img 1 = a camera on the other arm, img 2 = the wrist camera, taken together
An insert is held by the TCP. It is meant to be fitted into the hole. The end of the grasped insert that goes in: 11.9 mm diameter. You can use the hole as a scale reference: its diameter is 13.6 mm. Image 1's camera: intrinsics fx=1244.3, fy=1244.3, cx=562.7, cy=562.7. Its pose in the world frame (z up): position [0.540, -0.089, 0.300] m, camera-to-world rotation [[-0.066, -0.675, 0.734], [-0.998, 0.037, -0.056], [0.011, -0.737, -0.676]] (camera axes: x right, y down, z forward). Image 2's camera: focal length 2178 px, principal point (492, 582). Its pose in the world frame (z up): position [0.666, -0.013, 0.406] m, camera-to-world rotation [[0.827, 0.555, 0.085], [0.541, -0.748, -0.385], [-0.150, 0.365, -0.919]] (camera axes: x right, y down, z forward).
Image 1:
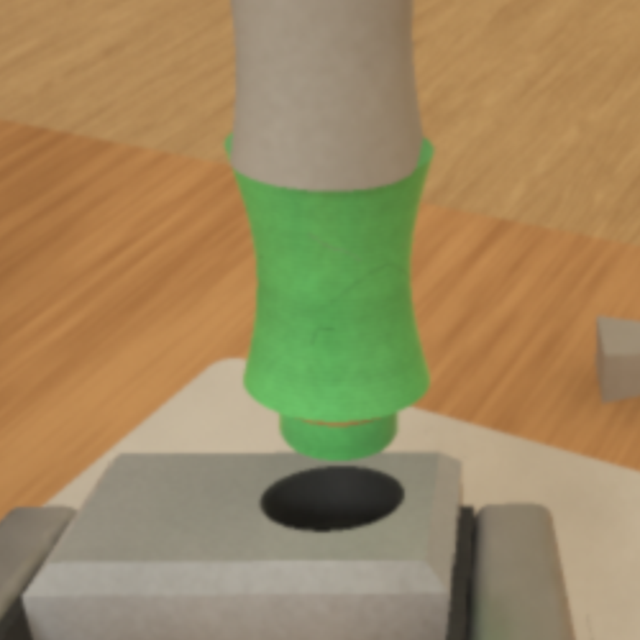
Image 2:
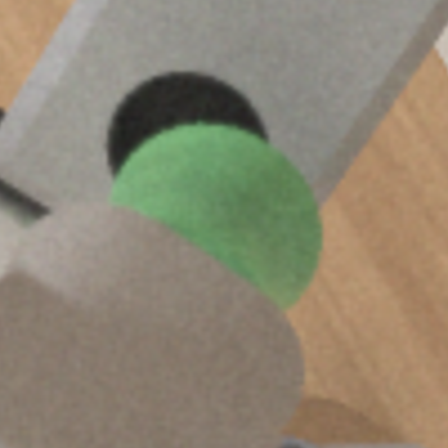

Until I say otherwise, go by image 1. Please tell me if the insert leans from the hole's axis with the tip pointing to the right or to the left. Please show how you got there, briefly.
Tip at (339, 432)
30 mm back along its center line: (330, 136)
If it were straight, that would be at (311, 128)
The difference has a component of 17.6 px to the right
At about 11.36 px/mm, that's 17.6 / 11.36 = 1.5 mm
Its tail end leans asin(1.5 / 30) = 3° that way, so its tip points to the left
Answer: Left
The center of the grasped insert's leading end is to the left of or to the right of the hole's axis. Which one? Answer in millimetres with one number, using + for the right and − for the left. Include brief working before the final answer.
Tip at (339, 432), hole at (332, 497)
Gap along the axis ≈ 4.9 mm
Pushed straight in, it lands at (343, 475)
Its miss has a component of 12.6 px to the right
Scale that way ≈ 9.89 px/mm
Offset = 12.6 / 9.89 = 1.3 mm
Answer: +1.3
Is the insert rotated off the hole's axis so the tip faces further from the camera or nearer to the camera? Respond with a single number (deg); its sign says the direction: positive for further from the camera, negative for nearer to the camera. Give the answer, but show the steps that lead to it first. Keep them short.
If it were straight, the insert would be seen about 66° from end-on
It's seen about 61° from end-on
Its tail end leans 66 - 61 = 5° nearer to the camera, so its tip points further from the camera
Answer: +5
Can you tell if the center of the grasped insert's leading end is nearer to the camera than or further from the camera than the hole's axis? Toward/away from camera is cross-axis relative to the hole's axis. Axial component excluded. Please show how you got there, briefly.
Image 1: tip at (339, 432), hole at (332, 497)
Image 2: tip at (229, 205), hole at (188, 152)
Let g be the gap along the axis, d the offset away from image 1's camera, and s the offset to the right in image 1
s ≈ 1.3 mm
In image 1 it looks 6.5 mm out along the axis: 0.89 g + 0.46 d = 6.5
In image 2 it looks 4.7 mm across the axis (right is positive): 1.0 d - 0.07 s = 4.7
Solving: g = 4.8 mm, d = 4.8 mm
Answer: Further
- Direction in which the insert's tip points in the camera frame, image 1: [-0.08, 0.82, 0.57]
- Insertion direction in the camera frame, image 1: [-0.01, 0.86, 0.51]
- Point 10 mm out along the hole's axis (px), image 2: (176, 188)
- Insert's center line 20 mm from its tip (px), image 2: (180, 289)
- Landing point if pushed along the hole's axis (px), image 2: (233, 187)
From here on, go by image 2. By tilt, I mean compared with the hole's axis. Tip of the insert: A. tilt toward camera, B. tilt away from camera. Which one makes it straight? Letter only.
B
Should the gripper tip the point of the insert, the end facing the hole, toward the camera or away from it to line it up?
Away from it
